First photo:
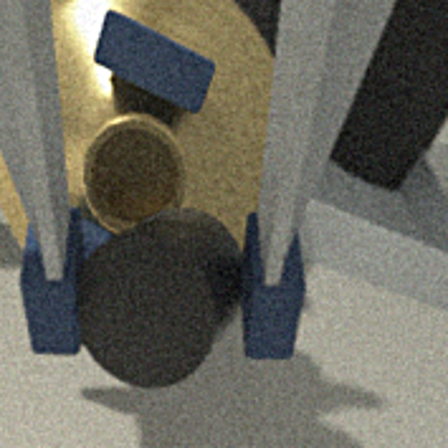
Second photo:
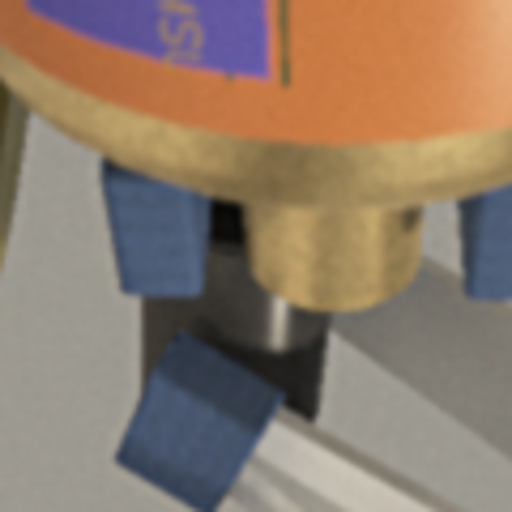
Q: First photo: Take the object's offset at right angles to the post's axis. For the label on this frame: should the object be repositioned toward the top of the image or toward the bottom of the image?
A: Top
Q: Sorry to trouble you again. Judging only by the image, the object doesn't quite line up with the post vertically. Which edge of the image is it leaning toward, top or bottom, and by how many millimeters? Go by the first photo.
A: Bottom, 15.4 mm
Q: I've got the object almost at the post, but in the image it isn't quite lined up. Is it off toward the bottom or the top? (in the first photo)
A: bottom
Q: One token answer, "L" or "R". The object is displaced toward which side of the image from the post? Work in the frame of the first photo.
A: R
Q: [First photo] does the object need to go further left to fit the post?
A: yes
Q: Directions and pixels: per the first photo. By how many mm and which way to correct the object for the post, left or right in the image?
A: 8.8 mm left
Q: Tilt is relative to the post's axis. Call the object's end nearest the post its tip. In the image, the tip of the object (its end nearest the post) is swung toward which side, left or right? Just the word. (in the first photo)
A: right
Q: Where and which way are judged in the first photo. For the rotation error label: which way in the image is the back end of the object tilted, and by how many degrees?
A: Left, 16.4°
